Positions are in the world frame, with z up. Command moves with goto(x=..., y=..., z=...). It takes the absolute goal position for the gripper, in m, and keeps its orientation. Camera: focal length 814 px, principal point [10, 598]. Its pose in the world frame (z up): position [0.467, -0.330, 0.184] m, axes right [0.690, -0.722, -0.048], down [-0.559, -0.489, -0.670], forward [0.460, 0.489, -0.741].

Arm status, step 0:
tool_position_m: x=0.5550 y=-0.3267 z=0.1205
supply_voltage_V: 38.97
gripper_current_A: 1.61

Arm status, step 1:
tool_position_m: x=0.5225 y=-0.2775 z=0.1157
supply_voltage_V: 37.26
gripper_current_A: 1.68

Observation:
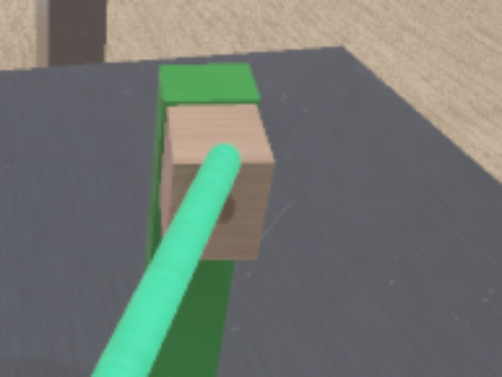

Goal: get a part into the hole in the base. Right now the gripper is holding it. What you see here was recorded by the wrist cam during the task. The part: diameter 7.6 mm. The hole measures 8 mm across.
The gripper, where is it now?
x=0.5225 y=-0.2775 z=0.1157
